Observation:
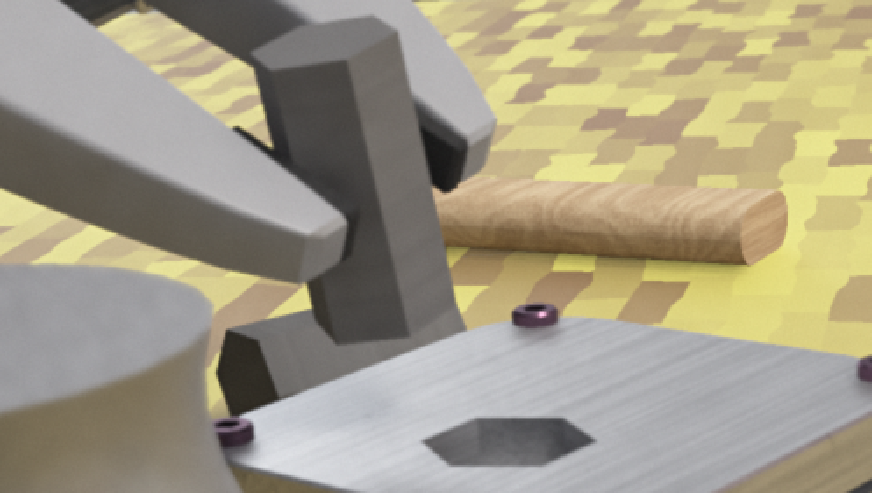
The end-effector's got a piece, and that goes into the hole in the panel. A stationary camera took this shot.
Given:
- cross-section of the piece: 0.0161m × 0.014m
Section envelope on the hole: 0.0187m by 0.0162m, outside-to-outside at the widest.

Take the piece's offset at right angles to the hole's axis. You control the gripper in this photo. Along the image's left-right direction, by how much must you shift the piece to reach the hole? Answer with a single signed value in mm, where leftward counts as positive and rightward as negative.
-12.1 mm
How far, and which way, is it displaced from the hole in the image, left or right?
12.1 mm left
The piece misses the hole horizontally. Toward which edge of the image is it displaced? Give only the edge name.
left
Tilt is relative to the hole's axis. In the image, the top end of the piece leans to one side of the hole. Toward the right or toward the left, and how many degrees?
Toward the left, 8°
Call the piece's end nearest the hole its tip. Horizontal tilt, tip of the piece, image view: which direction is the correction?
Left
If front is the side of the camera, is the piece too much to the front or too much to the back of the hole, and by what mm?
Too much to the back, 11.3 mm.
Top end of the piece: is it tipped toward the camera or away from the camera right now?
toward
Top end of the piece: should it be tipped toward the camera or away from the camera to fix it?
away
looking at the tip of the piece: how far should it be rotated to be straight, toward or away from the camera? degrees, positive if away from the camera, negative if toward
-9°
